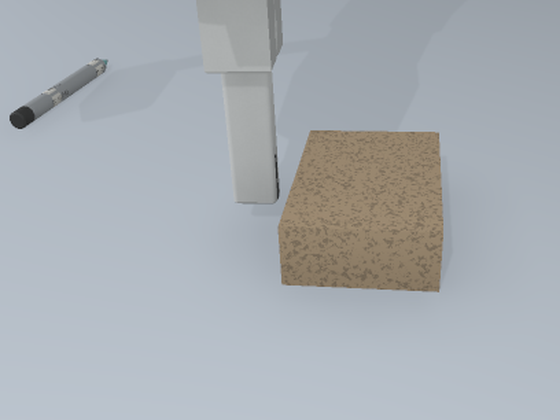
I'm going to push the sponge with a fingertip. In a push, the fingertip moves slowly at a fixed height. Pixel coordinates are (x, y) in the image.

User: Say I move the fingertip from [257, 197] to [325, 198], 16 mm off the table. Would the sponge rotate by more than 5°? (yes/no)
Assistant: no
